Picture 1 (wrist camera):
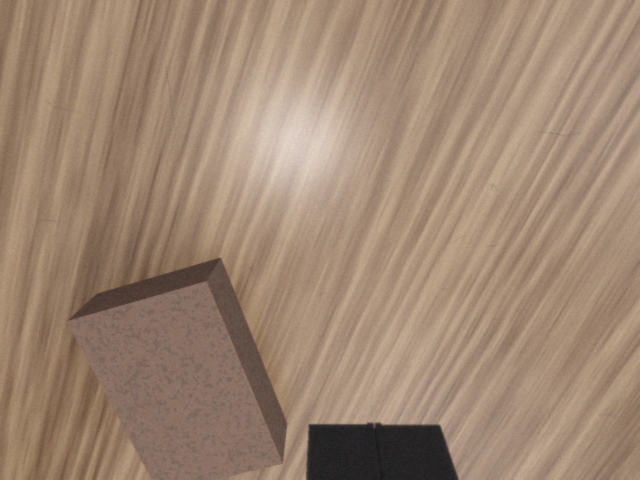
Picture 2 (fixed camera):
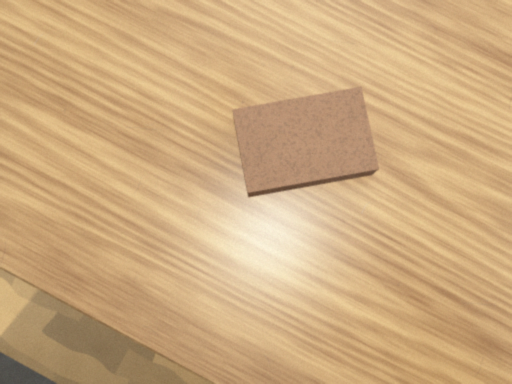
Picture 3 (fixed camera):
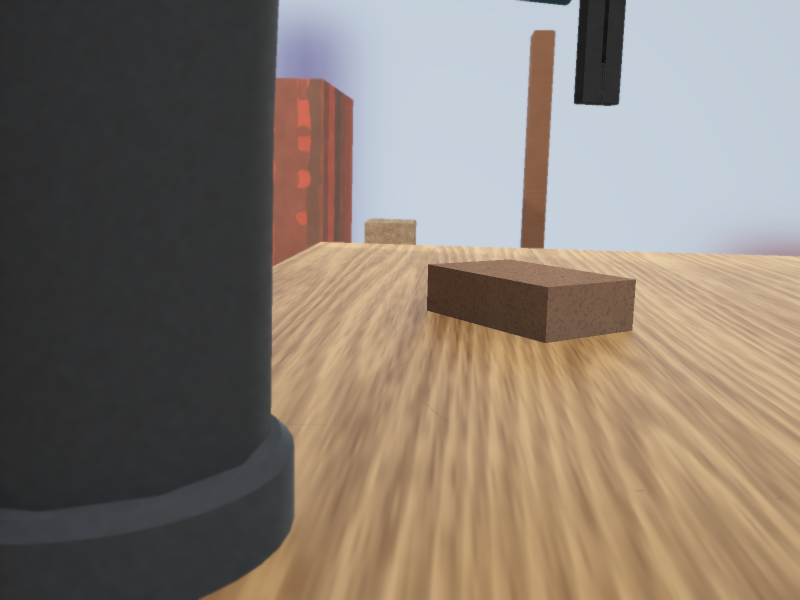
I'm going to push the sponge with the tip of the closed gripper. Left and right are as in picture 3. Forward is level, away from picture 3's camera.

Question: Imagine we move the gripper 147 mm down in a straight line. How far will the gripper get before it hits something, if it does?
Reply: About 126 mm
